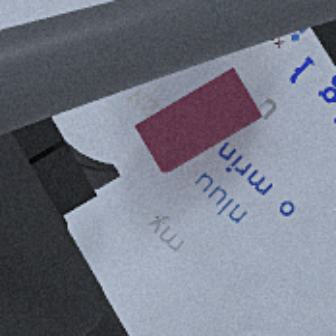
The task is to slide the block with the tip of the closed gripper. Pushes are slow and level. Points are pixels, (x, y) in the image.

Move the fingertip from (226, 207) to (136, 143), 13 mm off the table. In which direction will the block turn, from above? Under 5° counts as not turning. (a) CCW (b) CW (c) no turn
b
